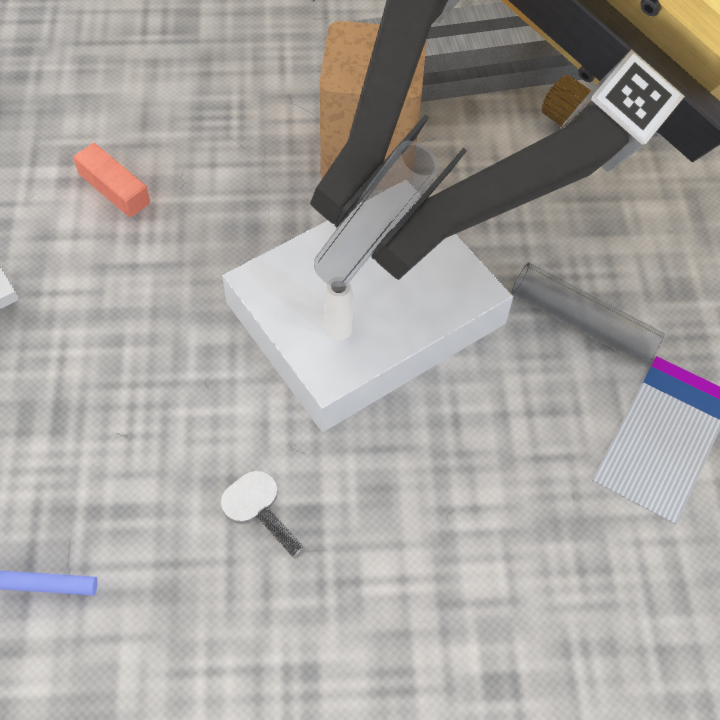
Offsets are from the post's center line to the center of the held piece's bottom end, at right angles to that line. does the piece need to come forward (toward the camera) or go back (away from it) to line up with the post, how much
forward, 1.0 mm
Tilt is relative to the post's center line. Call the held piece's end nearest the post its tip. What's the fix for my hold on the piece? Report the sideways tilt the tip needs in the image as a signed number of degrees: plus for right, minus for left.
25°
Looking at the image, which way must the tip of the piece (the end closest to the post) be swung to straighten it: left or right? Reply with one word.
right
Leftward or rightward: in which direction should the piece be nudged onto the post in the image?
Rightward
